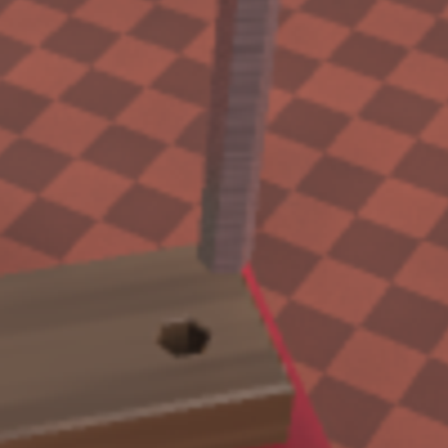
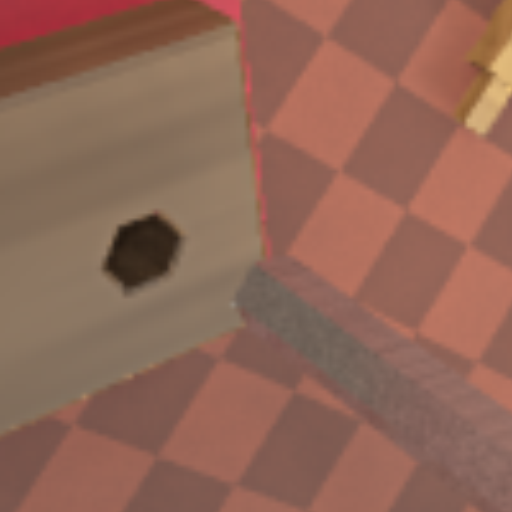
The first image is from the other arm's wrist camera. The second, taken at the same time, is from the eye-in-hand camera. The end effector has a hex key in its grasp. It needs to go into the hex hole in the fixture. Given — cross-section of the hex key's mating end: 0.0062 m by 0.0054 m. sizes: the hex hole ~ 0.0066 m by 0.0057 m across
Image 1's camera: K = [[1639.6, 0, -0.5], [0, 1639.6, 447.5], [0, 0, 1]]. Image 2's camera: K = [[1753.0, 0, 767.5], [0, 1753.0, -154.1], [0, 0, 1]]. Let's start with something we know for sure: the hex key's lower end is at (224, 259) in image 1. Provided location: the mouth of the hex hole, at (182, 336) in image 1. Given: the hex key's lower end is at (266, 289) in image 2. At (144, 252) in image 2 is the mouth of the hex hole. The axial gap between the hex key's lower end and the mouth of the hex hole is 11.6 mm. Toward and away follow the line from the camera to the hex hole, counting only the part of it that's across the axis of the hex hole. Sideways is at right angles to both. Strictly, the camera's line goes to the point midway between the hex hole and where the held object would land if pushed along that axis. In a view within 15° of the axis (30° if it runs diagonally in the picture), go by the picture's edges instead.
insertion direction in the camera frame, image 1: [0.03, 0.66, 0.75]
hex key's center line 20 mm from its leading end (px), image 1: (237, 118)
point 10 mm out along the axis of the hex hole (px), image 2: (205, 301)
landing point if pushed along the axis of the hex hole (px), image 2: (194, 234)
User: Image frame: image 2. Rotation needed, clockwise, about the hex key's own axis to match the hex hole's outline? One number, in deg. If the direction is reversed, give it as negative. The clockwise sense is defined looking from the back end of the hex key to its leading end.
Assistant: -11.2
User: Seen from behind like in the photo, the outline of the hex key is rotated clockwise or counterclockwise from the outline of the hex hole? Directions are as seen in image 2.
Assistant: clockwise
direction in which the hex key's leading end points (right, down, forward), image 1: [0.03, 0.66, 0.75]
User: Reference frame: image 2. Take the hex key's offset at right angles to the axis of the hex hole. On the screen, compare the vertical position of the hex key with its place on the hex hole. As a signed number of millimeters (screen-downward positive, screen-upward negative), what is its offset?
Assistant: -3 mm
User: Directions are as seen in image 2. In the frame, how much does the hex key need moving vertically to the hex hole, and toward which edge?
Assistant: 3 mm, toward the bottom edge
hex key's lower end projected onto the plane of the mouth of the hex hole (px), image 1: (217, 331)
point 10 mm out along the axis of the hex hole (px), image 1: (187, 275)
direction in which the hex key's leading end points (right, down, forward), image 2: [-0.70, -0.21, 0.68]
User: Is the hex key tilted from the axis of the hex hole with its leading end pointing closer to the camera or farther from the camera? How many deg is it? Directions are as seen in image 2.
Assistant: 0.0°
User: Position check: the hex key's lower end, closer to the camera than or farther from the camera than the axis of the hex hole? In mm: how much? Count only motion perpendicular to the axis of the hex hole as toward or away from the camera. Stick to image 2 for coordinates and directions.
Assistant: 3 mm farther
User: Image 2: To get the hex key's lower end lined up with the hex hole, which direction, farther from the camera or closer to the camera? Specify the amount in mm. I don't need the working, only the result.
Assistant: 3 mm closer
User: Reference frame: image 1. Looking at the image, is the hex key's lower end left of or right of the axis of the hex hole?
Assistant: right
